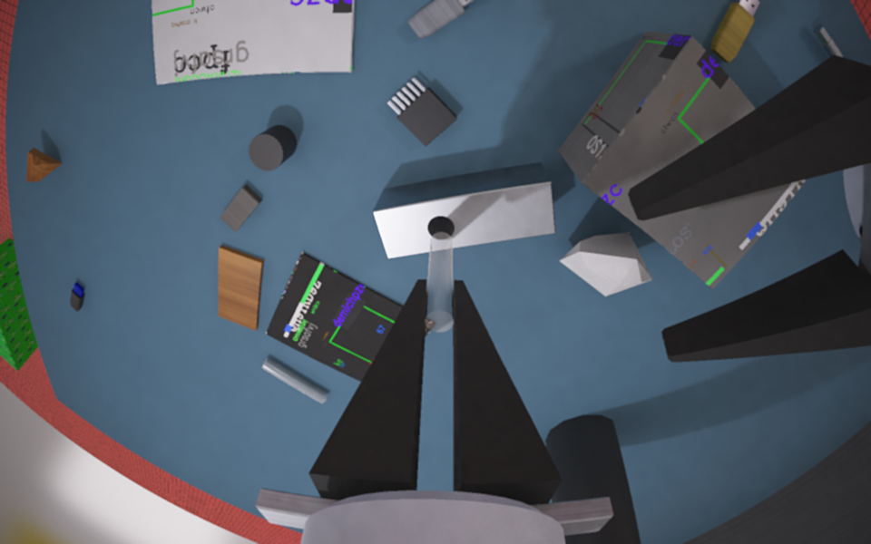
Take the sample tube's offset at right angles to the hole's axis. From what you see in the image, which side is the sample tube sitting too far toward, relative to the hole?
The right
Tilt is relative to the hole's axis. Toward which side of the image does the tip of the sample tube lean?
Left
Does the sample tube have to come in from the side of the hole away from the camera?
Yes
